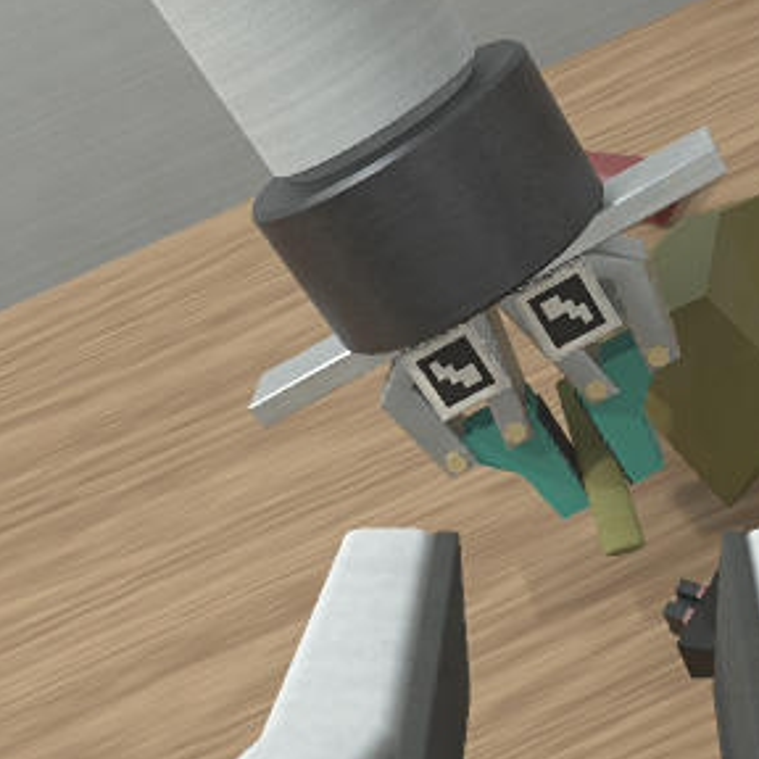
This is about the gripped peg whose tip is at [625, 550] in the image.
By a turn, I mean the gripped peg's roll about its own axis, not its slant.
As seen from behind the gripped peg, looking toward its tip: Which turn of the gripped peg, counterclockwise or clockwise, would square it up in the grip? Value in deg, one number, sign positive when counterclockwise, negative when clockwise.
-17.2

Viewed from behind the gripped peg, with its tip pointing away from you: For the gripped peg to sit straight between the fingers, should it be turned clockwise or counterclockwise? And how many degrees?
clockwise, 17.2°

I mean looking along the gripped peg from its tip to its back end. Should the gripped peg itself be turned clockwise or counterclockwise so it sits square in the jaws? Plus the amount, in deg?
counterclockwise, 17.2°
